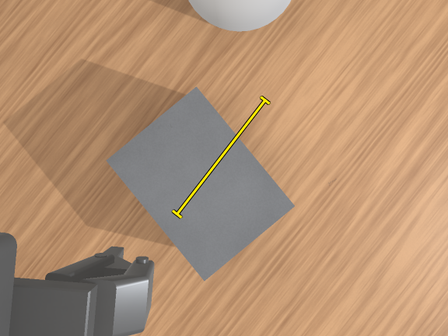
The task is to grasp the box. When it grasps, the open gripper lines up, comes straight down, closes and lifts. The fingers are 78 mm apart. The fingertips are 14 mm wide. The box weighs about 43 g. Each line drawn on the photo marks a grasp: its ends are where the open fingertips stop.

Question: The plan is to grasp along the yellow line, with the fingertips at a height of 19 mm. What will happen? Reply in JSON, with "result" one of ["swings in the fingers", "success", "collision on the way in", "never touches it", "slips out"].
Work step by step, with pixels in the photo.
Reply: Open fingertips: (177, 214) and (265, 100)
Way in: a finger hits the box at (155, 213).
Answer: {"result": "collision on the way in"}
